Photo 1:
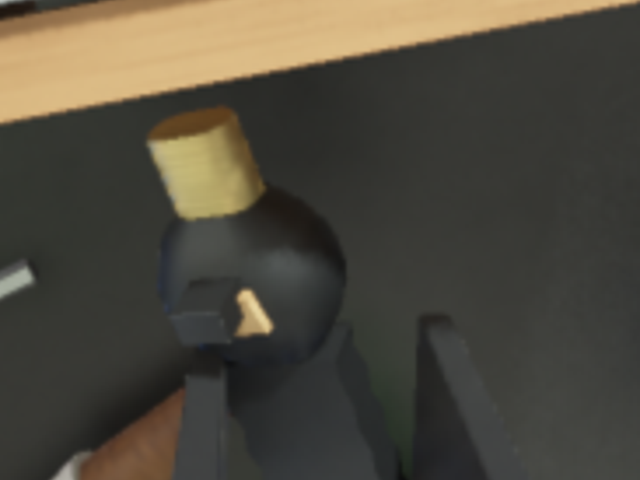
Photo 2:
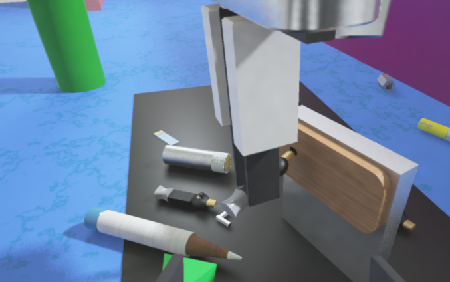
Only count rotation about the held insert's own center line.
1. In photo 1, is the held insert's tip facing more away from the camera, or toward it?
Toward

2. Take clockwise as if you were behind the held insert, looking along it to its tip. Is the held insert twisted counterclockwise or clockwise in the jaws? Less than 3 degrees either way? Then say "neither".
Counterclockwise
